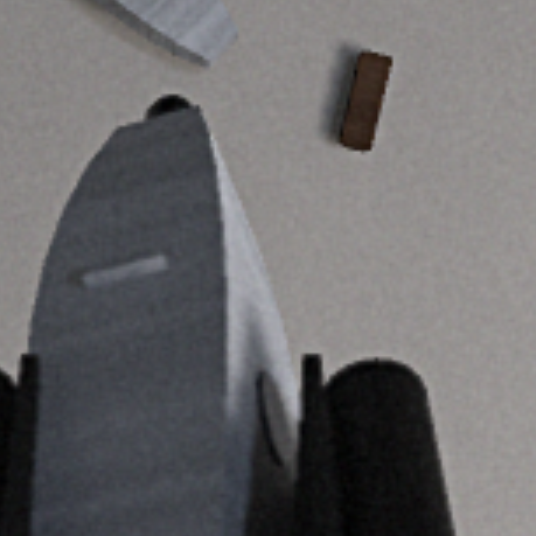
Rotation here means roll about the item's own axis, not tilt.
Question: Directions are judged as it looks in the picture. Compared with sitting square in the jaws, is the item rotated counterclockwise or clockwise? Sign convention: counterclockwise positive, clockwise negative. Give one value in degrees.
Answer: 19.5
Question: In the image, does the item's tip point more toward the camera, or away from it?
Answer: away
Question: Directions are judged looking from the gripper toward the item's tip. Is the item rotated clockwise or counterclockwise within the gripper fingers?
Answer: counterclockwise
